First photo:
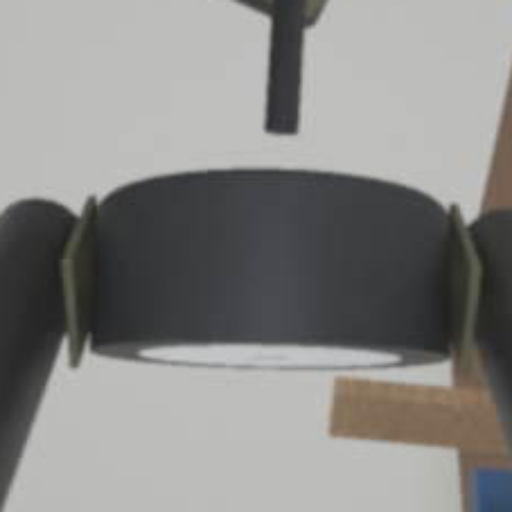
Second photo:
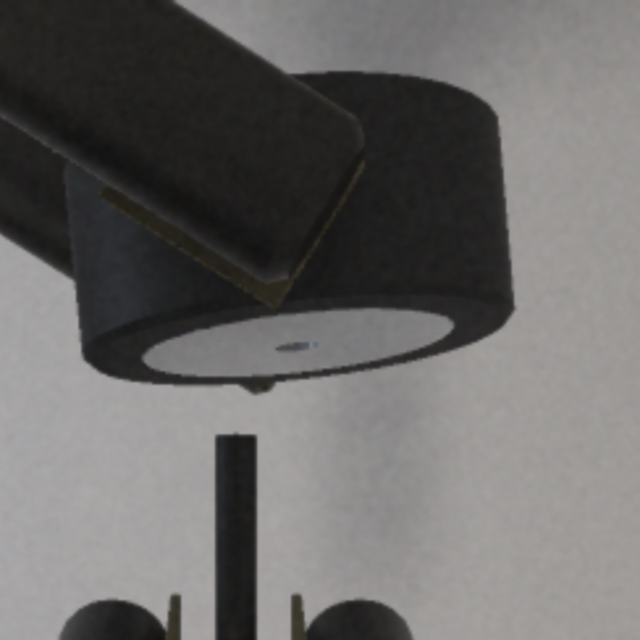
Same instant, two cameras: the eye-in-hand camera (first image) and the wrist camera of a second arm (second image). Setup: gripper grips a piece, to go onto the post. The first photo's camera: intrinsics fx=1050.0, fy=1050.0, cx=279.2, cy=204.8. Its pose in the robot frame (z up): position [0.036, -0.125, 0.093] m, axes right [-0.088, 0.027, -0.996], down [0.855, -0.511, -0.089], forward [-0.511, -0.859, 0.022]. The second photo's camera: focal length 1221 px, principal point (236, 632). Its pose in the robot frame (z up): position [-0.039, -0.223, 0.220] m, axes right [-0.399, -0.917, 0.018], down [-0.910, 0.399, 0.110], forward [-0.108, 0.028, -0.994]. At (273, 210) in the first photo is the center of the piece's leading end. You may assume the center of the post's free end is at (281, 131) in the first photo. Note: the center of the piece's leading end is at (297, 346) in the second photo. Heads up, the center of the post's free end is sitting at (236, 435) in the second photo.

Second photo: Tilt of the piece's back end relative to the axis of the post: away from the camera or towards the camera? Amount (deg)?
Away, 2°

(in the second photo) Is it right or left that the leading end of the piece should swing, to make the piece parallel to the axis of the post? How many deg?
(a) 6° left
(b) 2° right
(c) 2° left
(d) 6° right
a

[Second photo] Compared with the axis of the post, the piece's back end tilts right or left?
Left
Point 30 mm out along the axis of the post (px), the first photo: (266, 388)
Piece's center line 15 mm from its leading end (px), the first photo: (270, 332)
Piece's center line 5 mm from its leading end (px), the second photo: (292, 296)
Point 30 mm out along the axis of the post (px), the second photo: (236, 126)
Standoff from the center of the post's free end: 8.7 mm
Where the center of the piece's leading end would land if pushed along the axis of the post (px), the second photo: (296, 435)
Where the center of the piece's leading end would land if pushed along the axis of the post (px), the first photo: (277, 141)
